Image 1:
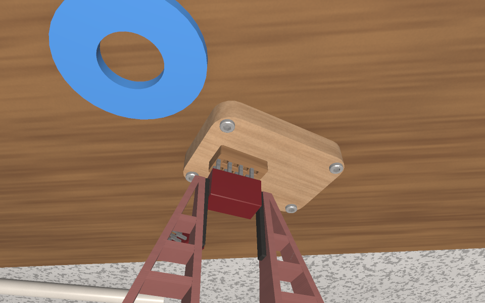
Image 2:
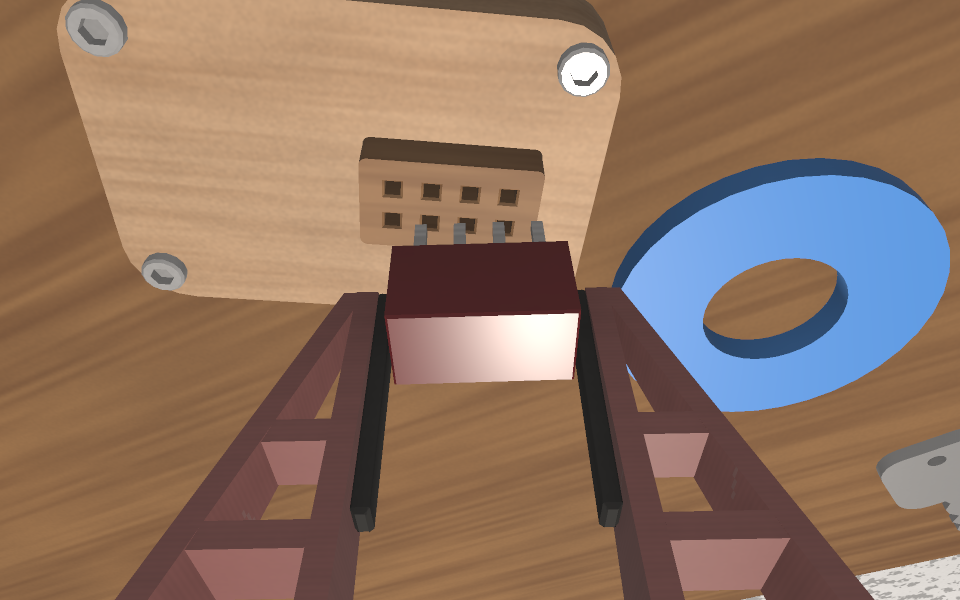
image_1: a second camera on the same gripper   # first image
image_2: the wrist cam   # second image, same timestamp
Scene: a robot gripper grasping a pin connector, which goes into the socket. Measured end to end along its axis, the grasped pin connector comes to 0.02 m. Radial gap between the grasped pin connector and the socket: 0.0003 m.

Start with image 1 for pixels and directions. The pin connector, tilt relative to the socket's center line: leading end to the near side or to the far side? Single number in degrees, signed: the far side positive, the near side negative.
-1.5
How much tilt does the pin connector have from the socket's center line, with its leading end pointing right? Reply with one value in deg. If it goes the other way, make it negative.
1.4
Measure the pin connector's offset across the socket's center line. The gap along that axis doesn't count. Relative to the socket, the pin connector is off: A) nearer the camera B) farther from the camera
A
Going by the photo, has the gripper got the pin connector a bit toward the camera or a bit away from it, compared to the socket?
A bit toward the camera, 4.9 mm.
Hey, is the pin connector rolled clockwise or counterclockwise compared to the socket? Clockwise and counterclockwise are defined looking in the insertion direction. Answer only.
Counterclockwise
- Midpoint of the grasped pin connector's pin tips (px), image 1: [233, 168]
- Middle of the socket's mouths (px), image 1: [238, 170]
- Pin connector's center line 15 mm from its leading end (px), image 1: [232, 196]
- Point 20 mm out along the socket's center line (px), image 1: [238, 207]
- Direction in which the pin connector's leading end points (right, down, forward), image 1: [0.02, -0.74, 0.67]
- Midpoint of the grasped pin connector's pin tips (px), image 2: [479, 242]
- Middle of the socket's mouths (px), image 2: [449, 209]
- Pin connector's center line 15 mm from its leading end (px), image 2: [482, 318]
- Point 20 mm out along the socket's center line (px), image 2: [446, 314]
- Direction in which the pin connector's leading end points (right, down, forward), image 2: [-0.03, -0.66, 0.75]
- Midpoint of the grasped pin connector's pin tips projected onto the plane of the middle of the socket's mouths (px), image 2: [479, 231]
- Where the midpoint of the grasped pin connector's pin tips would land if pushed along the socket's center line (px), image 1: [233, 163]
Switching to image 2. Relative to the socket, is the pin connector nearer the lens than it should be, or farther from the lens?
Farther
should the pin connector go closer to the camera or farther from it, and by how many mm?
closer to the camera, 3.6 mm
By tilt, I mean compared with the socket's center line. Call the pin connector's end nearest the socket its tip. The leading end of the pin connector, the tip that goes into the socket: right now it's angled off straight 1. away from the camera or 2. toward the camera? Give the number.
1
